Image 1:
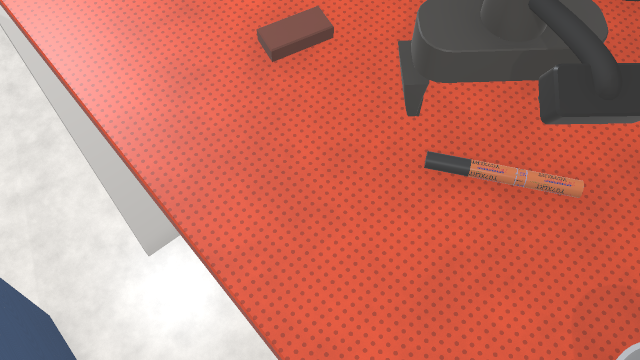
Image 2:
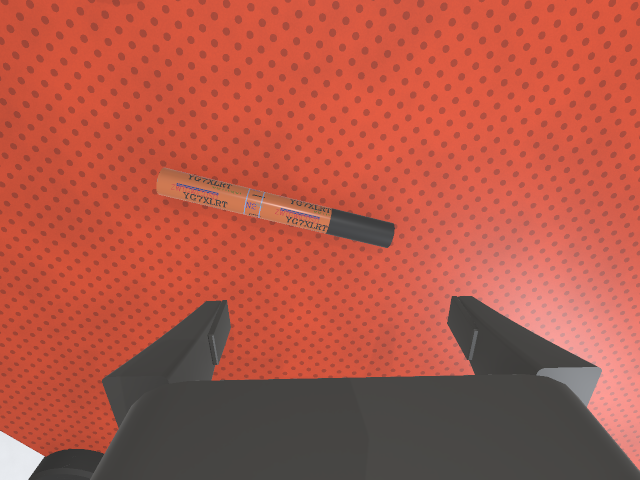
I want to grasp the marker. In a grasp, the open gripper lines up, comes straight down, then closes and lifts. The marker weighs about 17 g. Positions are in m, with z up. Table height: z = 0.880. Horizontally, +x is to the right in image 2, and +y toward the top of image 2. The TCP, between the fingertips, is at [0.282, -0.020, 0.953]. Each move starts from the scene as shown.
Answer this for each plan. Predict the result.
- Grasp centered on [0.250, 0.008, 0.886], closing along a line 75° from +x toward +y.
It's held firmly, and lifts cleanly.
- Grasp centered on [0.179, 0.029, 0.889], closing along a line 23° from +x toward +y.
It slips out as the fingers close.
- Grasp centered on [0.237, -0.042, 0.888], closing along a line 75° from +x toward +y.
A finger hits the marker on the way in.
